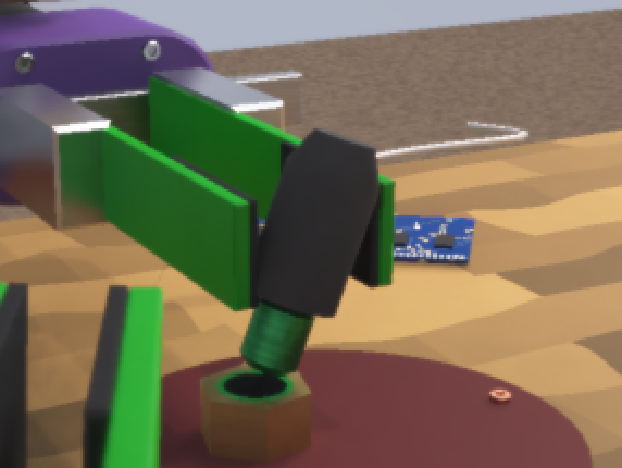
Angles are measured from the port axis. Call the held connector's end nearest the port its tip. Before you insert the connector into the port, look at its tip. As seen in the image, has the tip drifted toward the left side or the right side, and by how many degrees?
The left side, 18.8 degrees
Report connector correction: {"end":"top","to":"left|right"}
{"end":"top","to":"left"}
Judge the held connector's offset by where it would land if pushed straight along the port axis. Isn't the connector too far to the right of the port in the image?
Yes
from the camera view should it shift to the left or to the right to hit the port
to the left
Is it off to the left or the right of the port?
right
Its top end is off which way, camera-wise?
Away from the camera.
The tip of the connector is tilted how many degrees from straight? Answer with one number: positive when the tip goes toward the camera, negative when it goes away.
+9.0°
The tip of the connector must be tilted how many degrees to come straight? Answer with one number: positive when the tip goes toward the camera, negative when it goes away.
-9.0°
